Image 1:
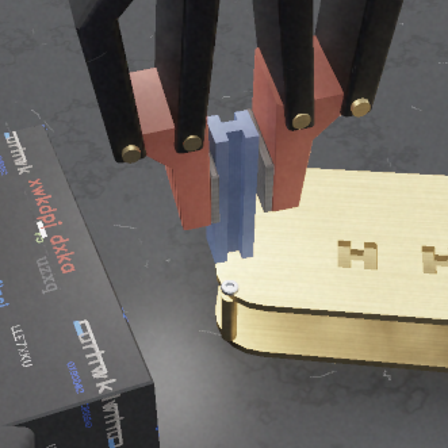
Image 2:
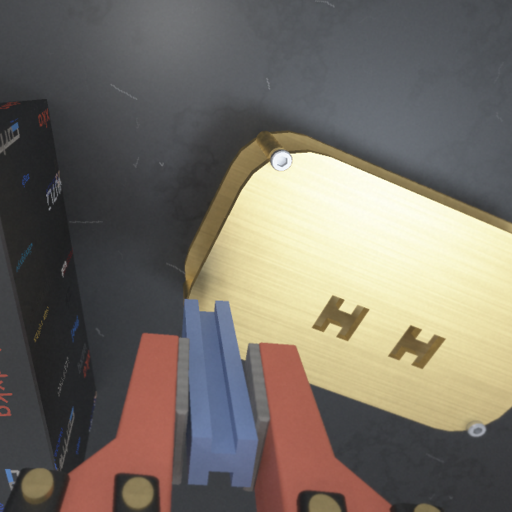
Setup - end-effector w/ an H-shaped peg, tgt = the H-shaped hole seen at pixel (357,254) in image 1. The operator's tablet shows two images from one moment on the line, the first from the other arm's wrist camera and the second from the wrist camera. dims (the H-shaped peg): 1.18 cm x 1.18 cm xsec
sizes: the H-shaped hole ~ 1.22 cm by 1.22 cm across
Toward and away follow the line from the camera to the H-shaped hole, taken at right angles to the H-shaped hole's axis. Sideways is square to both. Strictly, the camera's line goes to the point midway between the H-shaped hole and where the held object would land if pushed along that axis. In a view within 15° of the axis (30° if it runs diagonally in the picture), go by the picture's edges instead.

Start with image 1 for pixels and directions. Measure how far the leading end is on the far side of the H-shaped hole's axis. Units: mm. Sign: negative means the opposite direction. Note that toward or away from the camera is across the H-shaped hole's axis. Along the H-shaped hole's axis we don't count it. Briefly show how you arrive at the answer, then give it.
Image 1: leading end at (229, 247), H-shaped hole at (357, 254)
Image 2: leading end at (204, 318), H-shaped hole at (340, 318)
Let g be the gap along the axis, d the offset away from image 1's camera, and s the offset to the right in image 1
s ≈ -39.2 mm
In image 1 it looks -3.5 mm out along the axis: 0.72 g + 0.69 d + 0.07 s = -3.5
In image 2 it looks -14.4 mm out along the axis: 0.63 g - 0.44 d + 0.64 s = -14.4
Solving: g = 9.4 mm, d = -10.9 mm
Final answer: -10.9

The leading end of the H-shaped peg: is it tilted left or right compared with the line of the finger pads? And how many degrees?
left, 3°

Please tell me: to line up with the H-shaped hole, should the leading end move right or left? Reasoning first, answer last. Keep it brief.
Leading end at (229, 247), H-shaped hole at (357, 254)
Gap along the axis ≈ 9.2 mm
Pushed straight in, it lands at (229, 268)
Its miss has a component of 126.5 px left
Scale that way ≈ 3.23 px/mm
Offset = 126.5 / 3.23 = 39.2 mm
Final answer: right

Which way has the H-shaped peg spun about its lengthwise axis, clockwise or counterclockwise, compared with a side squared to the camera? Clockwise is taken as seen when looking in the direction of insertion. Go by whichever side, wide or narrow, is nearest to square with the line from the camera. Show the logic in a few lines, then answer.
Across its leading end, its midline runs from (210, 250) to (248, 243)
Square to the camera, that would run from (210, 247) to (248, 247)
So it's rolled about 15° counterclockwise
Final answer: counterclockwise

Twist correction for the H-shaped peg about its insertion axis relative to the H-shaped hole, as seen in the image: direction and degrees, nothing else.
clockwise 20°

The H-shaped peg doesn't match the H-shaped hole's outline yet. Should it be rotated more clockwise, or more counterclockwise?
It should be rotated more clockwise.
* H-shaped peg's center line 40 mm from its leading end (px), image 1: (231, 140)
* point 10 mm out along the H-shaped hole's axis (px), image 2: (352, 340)
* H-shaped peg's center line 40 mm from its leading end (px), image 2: (219, 441)
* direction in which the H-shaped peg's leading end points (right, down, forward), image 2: [0.02, -0.36, 0.93]
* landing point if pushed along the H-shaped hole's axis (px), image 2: (202, 299)
